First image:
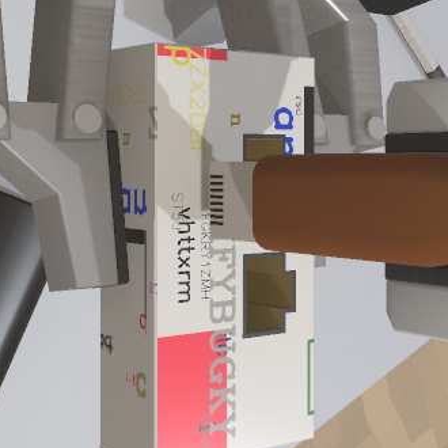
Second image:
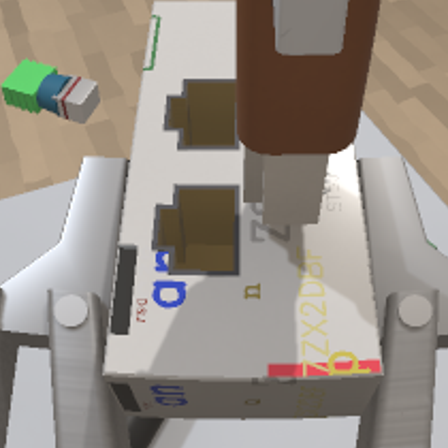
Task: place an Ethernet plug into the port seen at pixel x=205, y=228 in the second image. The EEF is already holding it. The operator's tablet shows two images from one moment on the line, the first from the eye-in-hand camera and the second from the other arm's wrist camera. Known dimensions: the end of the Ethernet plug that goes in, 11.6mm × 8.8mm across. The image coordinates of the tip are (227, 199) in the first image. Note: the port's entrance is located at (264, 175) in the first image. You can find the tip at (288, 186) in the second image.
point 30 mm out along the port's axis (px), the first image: (389, 178)
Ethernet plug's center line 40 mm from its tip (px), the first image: (406, 207)
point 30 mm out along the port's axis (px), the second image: (192, 61)
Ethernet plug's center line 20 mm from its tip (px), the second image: (297, 76)
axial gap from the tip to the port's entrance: 4.4 mm
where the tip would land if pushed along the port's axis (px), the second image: (286, 205)
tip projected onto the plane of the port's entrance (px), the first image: (211, 198)
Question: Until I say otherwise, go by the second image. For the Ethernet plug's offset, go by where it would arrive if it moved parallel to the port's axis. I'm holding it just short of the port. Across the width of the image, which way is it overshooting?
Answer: To the right.
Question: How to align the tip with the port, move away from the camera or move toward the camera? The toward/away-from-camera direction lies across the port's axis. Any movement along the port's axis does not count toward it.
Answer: toward
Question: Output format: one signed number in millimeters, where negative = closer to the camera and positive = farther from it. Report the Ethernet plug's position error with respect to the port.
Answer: 3.6
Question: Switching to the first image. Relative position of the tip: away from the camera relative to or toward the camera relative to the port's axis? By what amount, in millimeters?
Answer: toward, 10.2 mm
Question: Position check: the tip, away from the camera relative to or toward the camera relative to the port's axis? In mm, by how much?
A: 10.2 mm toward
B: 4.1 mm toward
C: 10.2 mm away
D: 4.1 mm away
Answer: A
